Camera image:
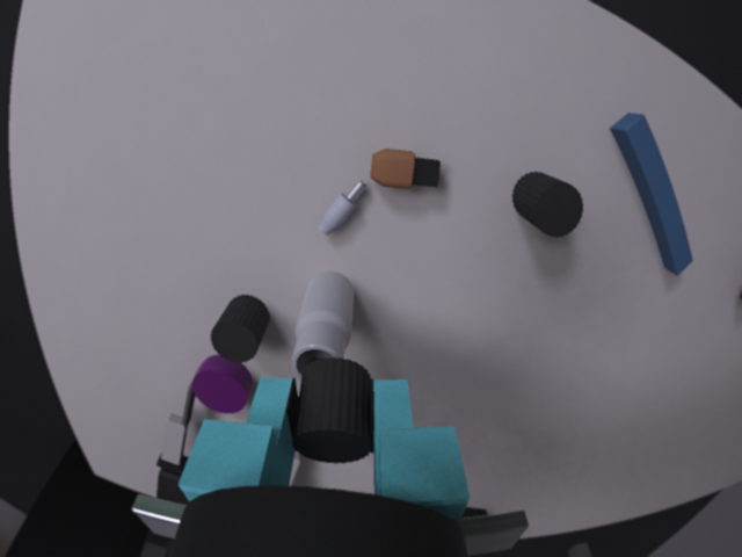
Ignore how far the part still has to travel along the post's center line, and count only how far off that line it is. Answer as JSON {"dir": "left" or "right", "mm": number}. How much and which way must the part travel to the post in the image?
{"dir": "left", "mm": 8.3}
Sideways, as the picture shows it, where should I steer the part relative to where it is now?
Further left
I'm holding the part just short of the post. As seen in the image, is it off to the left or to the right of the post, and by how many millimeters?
To the right, 8.3 mm
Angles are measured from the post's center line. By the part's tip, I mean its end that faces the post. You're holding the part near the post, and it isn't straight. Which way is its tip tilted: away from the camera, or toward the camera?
toward
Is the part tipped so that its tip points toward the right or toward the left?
Its tip points toward the left.
